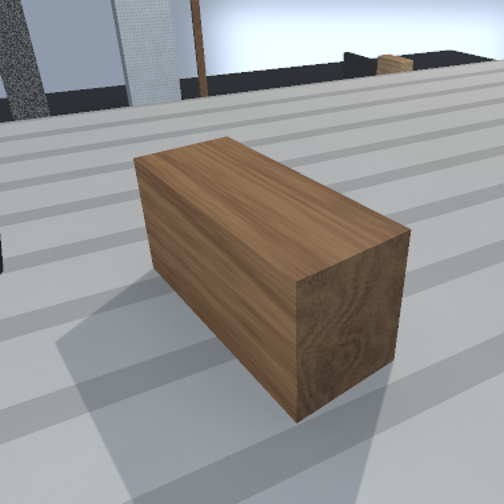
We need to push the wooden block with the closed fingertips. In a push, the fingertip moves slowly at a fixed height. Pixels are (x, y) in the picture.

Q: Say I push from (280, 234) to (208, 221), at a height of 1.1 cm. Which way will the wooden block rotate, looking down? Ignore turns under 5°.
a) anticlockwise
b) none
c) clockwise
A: a

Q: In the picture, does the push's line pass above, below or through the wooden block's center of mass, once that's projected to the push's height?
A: Above it

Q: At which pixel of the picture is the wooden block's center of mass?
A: (255, 252)

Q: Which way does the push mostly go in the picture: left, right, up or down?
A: left
